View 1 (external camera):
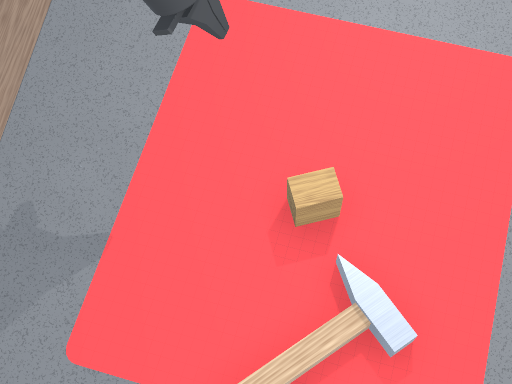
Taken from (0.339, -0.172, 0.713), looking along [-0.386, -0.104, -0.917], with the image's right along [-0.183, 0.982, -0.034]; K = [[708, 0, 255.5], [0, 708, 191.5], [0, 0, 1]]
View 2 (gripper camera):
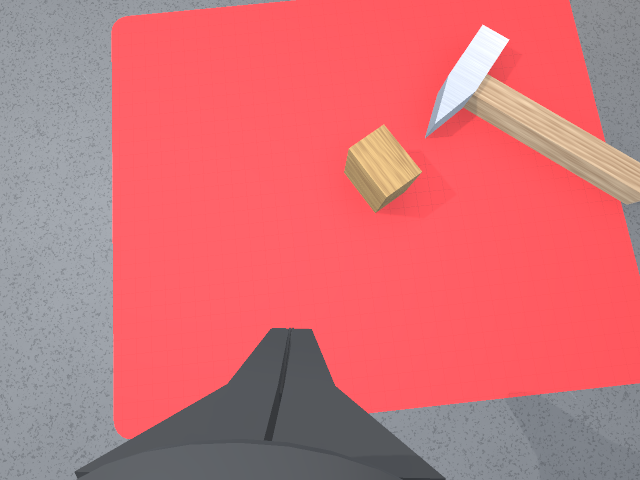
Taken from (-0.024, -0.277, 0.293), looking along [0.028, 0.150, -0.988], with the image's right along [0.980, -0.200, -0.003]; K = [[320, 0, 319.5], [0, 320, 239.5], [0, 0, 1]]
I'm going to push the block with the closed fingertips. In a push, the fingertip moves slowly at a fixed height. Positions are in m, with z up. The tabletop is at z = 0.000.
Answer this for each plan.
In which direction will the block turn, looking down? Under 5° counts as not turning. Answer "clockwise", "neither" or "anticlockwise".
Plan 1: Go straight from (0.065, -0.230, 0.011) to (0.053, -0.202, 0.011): neither
